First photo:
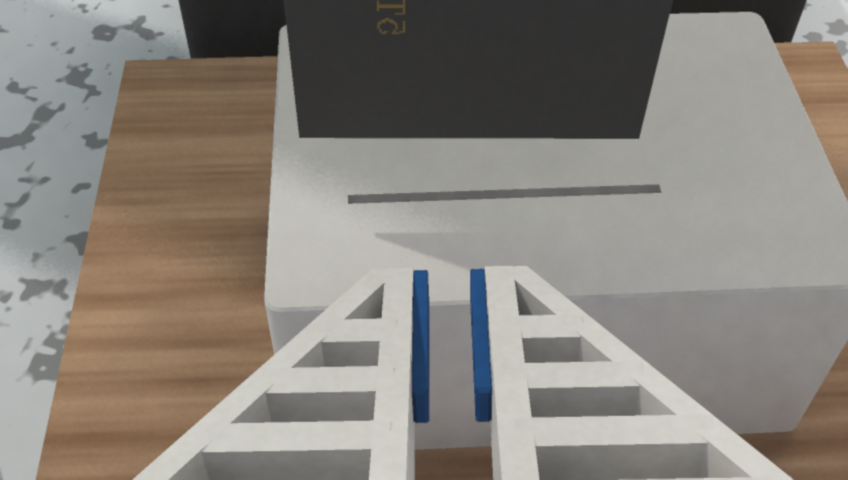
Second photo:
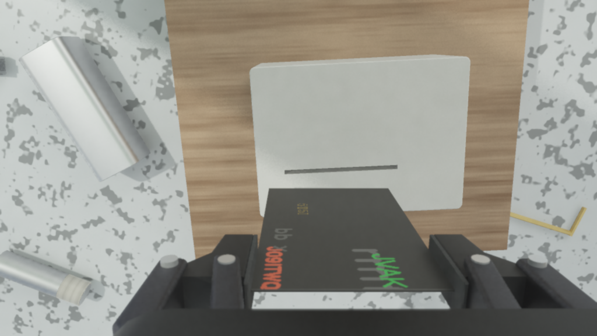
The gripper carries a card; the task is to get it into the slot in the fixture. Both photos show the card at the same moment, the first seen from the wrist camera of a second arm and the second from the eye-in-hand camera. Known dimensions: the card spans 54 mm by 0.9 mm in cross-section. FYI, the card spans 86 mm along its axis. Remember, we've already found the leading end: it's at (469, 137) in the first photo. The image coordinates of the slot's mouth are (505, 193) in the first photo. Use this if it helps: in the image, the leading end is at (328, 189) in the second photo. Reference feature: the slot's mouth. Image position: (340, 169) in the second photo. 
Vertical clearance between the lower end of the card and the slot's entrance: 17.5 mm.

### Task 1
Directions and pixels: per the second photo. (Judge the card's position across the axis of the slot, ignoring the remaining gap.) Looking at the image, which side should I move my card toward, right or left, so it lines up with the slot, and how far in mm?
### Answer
Right, 8.2 mm
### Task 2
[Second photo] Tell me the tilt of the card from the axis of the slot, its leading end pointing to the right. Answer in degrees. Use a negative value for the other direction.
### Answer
0
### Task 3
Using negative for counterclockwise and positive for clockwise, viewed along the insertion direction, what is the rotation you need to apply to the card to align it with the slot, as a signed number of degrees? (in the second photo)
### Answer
-3°
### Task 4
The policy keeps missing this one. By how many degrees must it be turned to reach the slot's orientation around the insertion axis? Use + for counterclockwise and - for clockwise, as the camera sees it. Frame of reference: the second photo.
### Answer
3°
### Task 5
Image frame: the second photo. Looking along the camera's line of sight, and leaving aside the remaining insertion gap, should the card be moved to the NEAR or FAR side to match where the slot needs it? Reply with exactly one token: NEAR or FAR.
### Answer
NEAR
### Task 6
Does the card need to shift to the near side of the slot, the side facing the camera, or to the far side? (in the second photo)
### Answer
near
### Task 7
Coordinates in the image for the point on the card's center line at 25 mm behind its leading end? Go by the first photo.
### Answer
(478, 6)
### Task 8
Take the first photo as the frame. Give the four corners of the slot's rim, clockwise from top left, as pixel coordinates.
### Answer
(349, 194), (657, 184), (660, 192), (349, 203)
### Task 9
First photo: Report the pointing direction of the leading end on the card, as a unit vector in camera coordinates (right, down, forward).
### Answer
[-0.02, 0.65, 0.76]
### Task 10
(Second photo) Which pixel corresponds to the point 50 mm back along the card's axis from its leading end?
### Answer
(339, 234)
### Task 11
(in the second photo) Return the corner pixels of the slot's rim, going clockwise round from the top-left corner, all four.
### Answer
(284, 170), (397, 164), (397, 169), (285, 174)
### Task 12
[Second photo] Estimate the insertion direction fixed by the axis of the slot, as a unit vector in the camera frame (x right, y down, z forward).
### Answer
[0.00, -0.27, 0.96]
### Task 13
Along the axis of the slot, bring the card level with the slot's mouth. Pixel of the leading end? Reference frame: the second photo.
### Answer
(325, 177)
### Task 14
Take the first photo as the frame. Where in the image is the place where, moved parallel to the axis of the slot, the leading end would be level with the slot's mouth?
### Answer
(464, 211)
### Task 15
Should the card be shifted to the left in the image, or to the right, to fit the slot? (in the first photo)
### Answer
It should be shifted to the right.
